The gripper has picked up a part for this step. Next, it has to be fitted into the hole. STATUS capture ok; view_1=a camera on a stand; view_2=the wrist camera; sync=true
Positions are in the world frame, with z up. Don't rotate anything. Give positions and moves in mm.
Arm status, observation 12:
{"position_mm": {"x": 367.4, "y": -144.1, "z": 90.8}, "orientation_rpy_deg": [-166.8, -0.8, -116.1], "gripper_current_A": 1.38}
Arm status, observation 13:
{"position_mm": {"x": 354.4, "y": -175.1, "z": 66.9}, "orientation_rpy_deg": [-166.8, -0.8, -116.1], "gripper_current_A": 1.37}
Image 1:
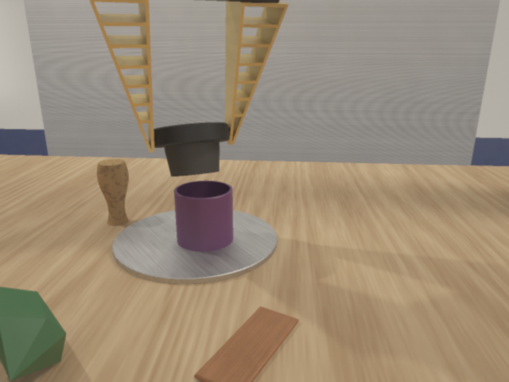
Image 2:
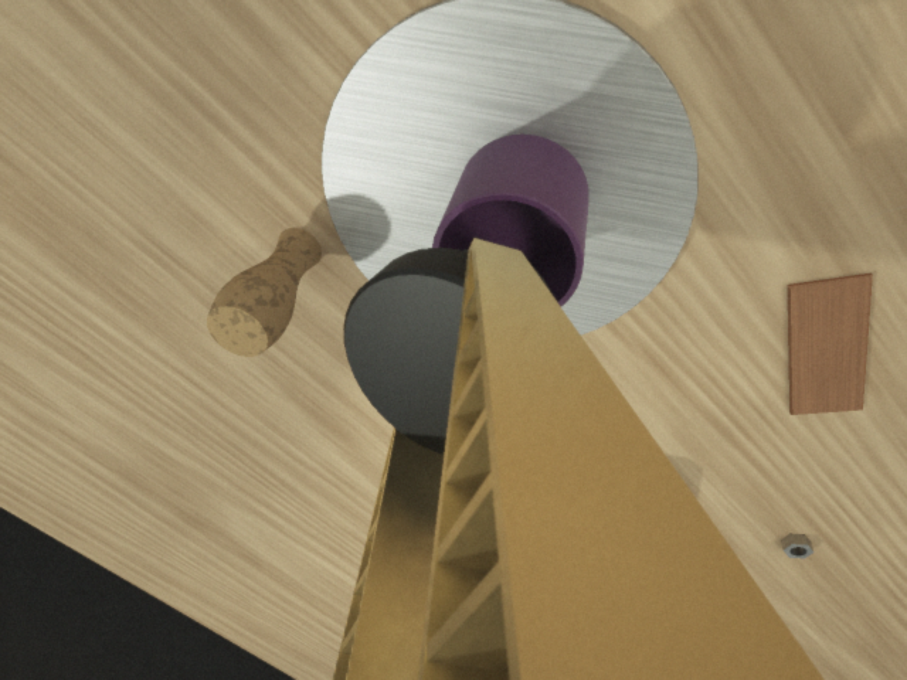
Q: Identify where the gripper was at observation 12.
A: {"x": 367.4, "y": -144.1, "z": 90.8}
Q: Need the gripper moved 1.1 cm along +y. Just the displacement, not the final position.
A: {"x": 0.0, "y": 11.0, "z": 0.0}
